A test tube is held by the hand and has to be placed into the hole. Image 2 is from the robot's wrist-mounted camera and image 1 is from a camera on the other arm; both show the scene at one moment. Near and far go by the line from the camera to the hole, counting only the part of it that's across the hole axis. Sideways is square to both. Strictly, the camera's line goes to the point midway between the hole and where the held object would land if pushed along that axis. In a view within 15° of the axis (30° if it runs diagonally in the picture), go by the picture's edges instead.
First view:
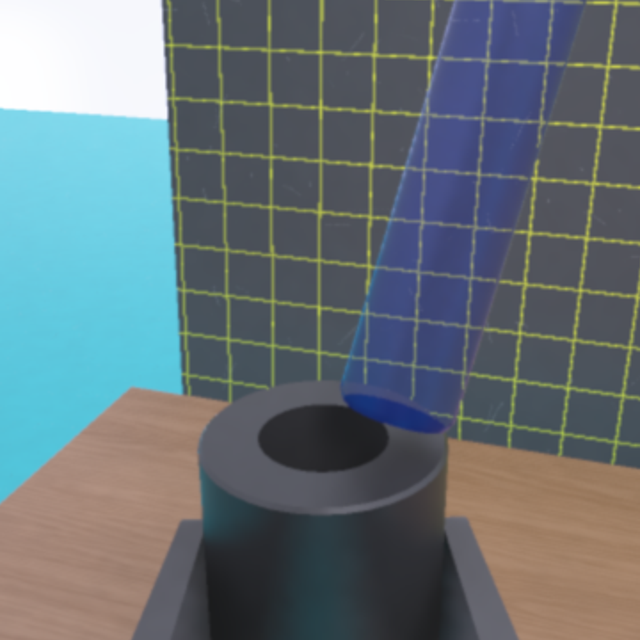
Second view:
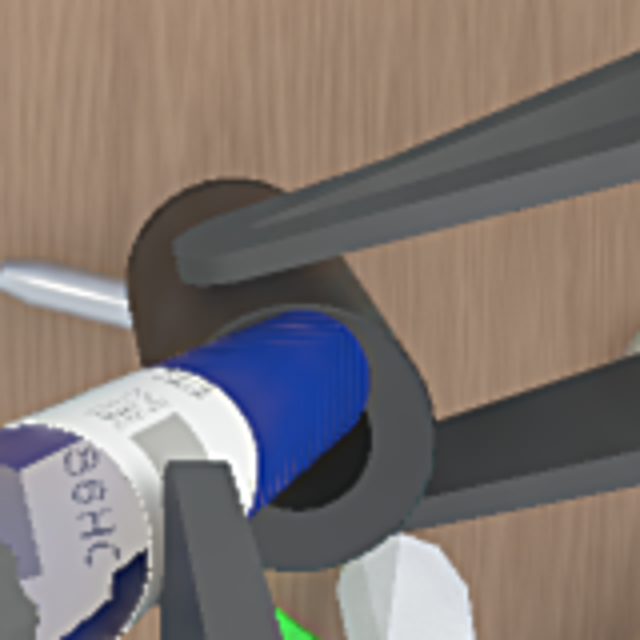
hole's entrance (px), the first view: x=323, y=435
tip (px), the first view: x=394, y=413
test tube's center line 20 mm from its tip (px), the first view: x=455, y=213
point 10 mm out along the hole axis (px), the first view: x=322, y=345
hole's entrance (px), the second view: x=299, y=440
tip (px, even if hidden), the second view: x=306, y=375
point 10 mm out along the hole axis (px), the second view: x=317, y=482
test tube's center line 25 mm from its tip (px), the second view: x=251, y=409
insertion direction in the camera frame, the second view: [-0.02, -0.09, 1.00]
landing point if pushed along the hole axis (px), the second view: x=299, y=362
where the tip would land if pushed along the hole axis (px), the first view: x=393, y=446
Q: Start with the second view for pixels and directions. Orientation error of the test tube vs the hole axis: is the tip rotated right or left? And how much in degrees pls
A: 12° right
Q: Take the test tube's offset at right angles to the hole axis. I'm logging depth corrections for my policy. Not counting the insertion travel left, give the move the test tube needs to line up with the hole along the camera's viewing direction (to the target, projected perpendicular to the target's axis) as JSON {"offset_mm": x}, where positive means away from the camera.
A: {"offset_mm": 6.6}
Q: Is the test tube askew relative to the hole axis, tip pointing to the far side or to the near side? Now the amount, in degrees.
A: 19° to the far side
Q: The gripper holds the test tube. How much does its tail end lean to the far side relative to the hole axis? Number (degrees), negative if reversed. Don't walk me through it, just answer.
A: -19
